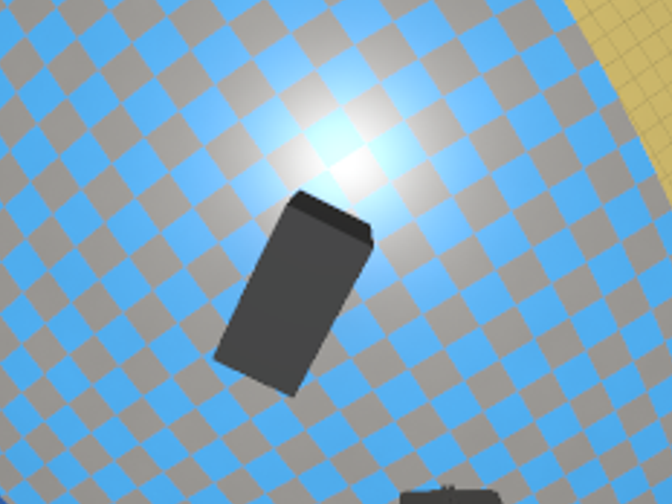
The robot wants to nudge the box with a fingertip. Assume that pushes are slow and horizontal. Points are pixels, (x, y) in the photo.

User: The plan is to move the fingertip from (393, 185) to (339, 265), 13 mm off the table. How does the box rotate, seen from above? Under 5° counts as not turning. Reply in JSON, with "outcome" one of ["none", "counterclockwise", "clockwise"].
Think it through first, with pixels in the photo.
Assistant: In the photo, it goes mostly down.
The center of mass is at (296, 286). Projected to the push's height, it's at (299, 278).
The push's line passes right of the center of mass.
Pushing down, right of the center of mass, turns it clockwise.
Answer: {"outcome": "clockwise"}
